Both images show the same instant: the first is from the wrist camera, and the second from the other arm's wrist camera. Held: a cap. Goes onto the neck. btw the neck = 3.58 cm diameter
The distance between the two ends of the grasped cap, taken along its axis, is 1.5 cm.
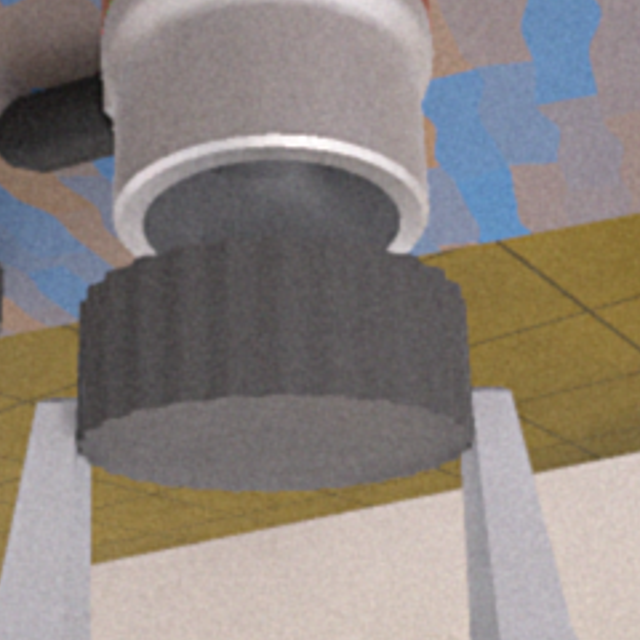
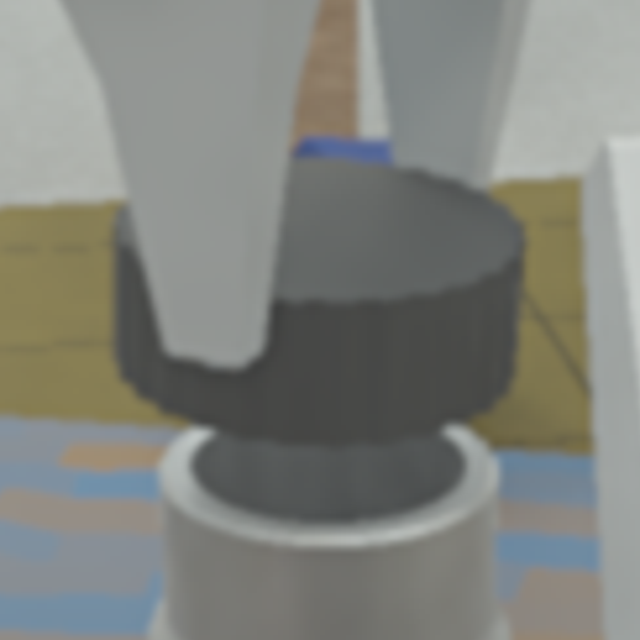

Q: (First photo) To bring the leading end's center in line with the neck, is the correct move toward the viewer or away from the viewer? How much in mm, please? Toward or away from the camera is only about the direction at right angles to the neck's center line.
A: 2 mm away
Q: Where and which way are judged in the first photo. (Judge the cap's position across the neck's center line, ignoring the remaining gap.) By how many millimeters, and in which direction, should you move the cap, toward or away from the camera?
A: 2 mm away from the camera
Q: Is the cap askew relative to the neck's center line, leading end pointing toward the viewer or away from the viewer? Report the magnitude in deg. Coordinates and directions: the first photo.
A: 3° toward
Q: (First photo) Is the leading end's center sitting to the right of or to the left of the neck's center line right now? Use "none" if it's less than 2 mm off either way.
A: none
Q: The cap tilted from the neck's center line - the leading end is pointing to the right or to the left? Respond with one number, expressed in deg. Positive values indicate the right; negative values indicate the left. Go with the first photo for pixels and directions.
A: 0
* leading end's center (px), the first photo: (273,318)
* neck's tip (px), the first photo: (272,230)
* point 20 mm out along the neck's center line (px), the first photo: (276,395)
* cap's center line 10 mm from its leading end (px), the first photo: (275,405)
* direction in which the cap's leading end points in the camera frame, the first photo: [-0.02, -0.97, 0.24]
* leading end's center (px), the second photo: (314,358)
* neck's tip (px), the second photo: (327,461)
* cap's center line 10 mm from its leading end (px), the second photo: (317,269)
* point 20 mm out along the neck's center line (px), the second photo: (326,284)
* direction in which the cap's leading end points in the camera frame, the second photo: [-0.01, 0.93, 0.38]
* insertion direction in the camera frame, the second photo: [0.03, 0.94, 0.35]
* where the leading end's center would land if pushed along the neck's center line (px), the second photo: (314,459)
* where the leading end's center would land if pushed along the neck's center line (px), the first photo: (270,223)
